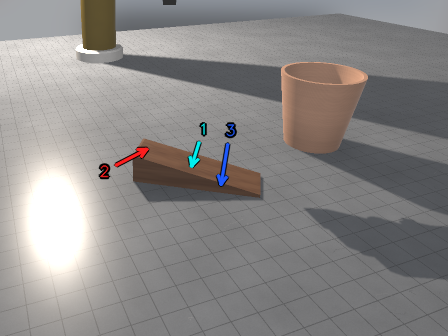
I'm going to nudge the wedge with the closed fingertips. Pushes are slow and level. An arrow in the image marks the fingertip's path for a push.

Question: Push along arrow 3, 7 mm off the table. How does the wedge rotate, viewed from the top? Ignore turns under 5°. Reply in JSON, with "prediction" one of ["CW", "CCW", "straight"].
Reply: {"prediction": "CW"}
